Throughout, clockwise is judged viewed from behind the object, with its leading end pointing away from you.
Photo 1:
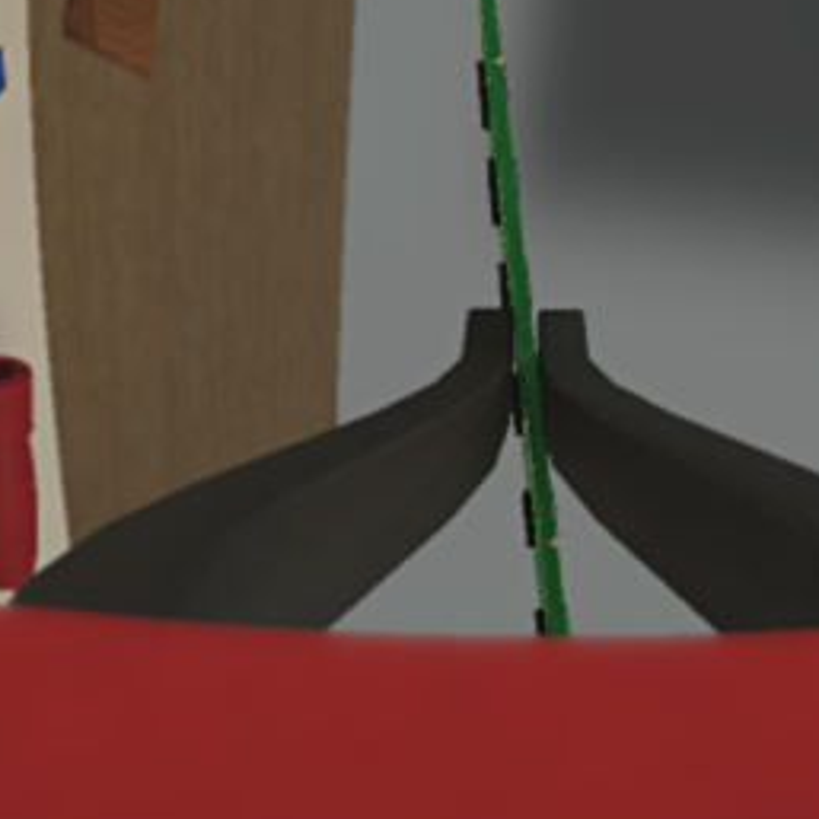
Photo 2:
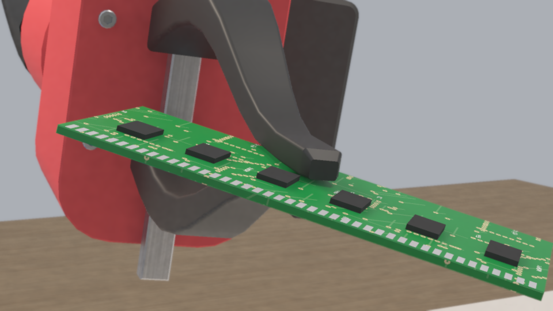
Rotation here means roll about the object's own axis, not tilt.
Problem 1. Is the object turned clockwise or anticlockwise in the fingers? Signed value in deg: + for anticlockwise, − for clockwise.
7
